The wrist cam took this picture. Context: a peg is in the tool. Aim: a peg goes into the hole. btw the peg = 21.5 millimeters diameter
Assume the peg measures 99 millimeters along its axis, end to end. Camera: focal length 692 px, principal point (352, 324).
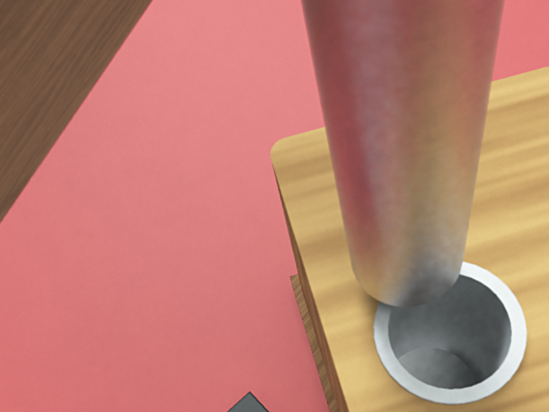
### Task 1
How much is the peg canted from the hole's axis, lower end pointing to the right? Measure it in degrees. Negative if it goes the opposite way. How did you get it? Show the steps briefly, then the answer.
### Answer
Lower end at (406, 258)
50 mm back along its center line: (403, 83)
If it were straight, that would be at (426, 84)
The difference has a component of 22.2 px to the left
At about 7.97 px/mm, that's 22.2 / 7.97 = 2.8 mm
Its top leans asin(2.8 / 50) = 3° that way, so its lower end points to the right
Answer: +3
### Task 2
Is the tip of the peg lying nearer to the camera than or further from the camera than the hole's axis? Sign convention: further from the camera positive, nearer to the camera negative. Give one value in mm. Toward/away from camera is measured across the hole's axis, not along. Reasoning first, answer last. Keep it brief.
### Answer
Lower end at (406, 258), hole at (449, 329)
Gap along the axis ≈ 5.7 mm
Pushed straight in, it lands at (405, 270)
Its miss has a component of 48.8 px further from the camera
Scale that way ≈ 4.69 px/mm
Offset = 48.8 / 4.69 = 10.4 mm
Answer: +10.4
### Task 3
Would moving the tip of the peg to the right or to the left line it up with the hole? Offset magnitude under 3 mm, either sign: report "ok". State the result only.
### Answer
Right
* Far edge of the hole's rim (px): (460, 274)
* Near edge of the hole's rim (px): (438, 387)
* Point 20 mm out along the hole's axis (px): (462, 288)
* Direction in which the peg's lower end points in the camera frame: [0.08, 0.35, 0.93]
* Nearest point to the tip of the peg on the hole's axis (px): (453, 318)
